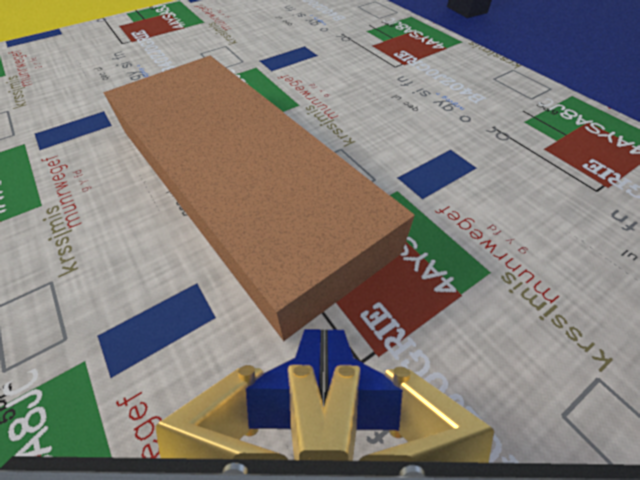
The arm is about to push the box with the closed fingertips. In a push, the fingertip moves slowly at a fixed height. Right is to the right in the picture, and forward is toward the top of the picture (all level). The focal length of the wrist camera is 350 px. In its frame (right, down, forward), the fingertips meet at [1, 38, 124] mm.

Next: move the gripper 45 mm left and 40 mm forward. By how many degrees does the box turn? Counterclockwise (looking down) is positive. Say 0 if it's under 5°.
-13
